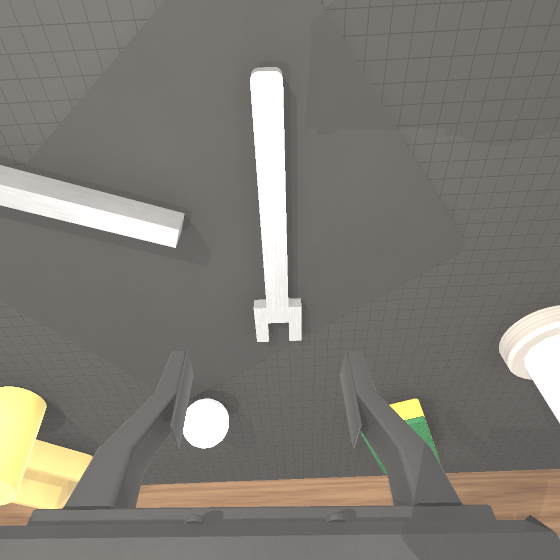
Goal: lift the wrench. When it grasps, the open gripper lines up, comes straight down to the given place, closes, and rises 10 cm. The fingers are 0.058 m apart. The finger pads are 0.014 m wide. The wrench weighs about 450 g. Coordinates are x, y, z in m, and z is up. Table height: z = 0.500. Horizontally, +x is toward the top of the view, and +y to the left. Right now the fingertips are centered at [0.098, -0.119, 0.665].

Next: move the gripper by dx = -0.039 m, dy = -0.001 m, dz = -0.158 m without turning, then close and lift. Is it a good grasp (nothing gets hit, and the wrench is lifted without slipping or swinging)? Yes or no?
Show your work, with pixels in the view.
Open fingertips: [233, 230] and [309, 231]
Their height above the table: 0.007 m
Way in: clear.
The fingers overlap it by 0.004 m from their tips.
Width at the pads: 0.020 m
Once gripped, the pads press on it head-on.
Weight: about 450 g
Center of mass: [274, 247], 0.016 m horizontally from the middle of where it's gripped
The pads can hold that.
Answer: Yes

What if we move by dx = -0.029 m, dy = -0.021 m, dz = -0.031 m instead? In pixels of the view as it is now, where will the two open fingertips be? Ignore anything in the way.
[252, 349] and [369, 349]

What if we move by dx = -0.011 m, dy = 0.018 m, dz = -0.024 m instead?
[162, 336] and [291, 336]

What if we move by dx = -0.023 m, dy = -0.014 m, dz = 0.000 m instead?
[231, 397] and [368, 397]

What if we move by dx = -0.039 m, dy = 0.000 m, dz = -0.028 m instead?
[212, 367] and [326, 367]
